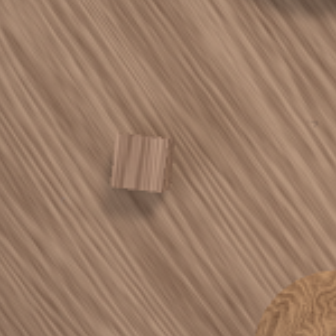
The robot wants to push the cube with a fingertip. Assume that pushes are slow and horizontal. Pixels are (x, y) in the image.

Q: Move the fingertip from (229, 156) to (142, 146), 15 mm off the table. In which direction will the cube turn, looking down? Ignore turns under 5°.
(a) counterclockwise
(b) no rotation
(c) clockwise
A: a
